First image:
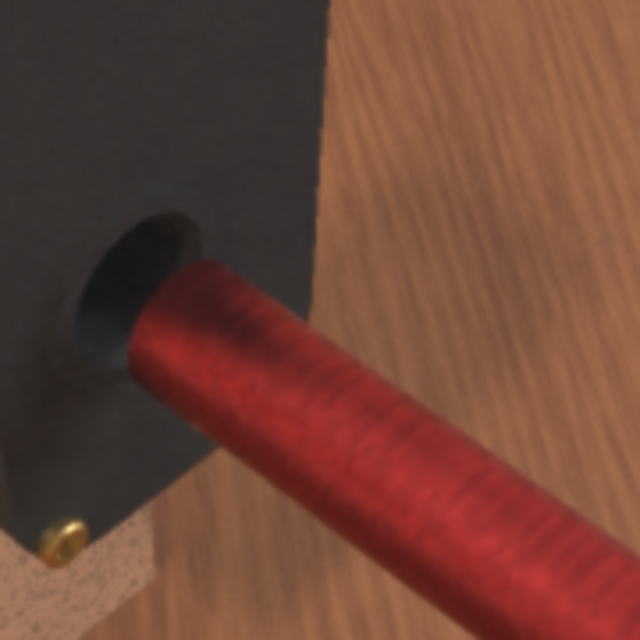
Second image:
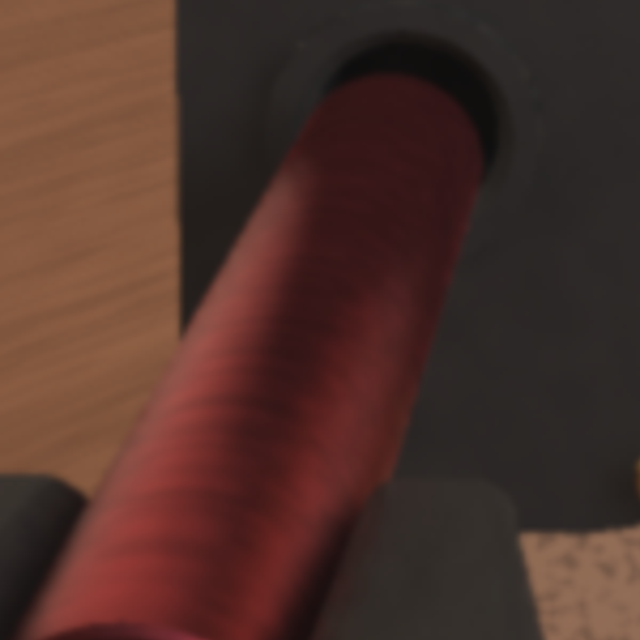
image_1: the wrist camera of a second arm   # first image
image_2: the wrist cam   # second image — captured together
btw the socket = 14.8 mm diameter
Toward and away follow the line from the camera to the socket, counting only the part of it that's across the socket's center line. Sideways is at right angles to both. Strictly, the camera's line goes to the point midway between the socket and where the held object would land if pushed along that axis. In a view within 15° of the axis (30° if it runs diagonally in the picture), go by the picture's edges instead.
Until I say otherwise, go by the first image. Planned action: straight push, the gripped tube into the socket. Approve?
Yes. It's lined up and straight, so push it straight in.
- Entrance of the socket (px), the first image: (138,293)
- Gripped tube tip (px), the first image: (180,324)
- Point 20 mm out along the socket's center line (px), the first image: (289,402)
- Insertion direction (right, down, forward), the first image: [-0.71, -0.59, 0.39]
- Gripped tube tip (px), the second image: (389,163)
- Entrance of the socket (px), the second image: (402,138)
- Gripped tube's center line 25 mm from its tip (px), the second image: (331,297)
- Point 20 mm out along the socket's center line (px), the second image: (361,234)
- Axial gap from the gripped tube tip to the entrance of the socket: 5.8 mm
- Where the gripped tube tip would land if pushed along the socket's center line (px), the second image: (400,137)
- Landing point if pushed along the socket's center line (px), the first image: (137,294)
